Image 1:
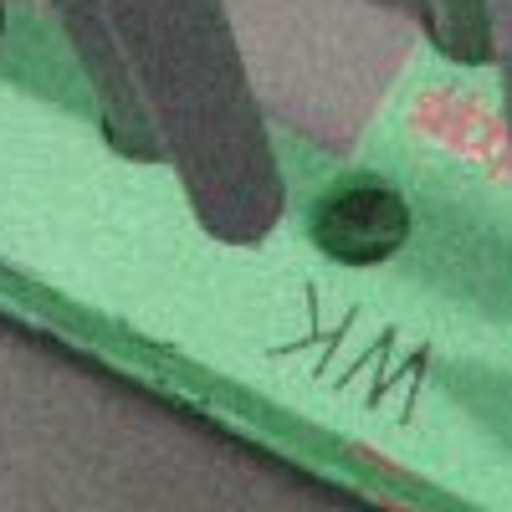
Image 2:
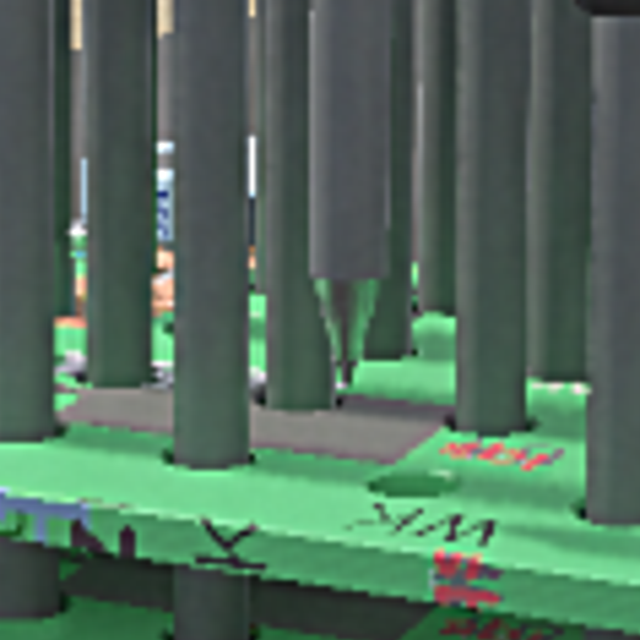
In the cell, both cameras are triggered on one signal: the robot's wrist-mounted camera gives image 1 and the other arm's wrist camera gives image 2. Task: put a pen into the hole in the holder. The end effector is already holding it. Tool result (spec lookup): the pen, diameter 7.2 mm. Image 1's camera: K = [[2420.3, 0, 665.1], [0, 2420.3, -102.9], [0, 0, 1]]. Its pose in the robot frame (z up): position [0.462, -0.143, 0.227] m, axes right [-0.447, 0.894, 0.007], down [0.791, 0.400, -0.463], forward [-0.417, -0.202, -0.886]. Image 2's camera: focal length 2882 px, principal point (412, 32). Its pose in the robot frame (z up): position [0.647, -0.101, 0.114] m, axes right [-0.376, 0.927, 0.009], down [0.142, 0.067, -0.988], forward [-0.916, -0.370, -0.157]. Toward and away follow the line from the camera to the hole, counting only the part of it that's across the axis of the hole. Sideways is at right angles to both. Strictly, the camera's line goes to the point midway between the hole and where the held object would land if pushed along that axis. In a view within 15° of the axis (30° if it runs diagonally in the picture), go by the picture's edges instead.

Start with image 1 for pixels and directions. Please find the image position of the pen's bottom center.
(258, 247)
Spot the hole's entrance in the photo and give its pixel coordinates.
(359, 215)
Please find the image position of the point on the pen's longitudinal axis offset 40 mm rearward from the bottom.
(174, 36)
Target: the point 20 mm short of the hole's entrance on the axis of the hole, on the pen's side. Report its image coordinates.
(332, 125)
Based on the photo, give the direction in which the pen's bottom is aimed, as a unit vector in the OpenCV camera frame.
[-0.01, 0.47, 0.88]
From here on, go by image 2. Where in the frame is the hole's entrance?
(411, 481)
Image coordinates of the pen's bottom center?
(346, 385)
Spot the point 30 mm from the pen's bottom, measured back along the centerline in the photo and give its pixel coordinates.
(350, 50)
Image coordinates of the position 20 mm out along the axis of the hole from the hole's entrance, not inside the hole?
(413, 268)
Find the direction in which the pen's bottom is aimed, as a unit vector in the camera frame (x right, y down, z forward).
[-0.02, 0.99, 0.15]
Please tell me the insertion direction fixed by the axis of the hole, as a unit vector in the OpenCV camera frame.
[-0.01, 0.99, 0.16]
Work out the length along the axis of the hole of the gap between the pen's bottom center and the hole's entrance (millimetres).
11 mm
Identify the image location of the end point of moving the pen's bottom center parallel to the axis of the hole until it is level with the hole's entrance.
(346, 506)
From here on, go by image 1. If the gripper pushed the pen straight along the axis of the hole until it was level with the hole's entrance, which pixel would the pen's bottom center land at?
(276, 291)
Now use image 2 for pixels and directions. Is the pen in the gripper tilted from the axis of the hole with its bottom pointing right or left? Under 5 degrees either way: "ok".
ok
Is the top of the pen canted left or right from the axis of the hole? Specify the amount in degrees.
0 degrees
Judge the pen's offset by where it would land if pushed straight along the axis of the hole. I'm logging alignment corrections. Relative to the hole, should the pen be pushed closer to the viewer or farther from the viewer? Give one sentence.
It should be pushed farther from the viewer.
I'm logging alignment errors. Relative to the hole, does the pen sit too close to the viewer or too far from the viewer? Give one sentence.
It sits too close to the viewer.
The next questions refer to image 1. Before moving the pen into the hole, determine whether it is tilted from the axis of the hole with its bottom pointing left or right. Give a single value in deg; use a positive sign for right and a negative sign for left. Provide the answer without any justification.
-1
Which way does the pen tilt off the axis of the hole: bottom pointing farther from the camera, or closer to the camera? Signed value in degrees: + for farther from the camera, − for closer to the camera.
0
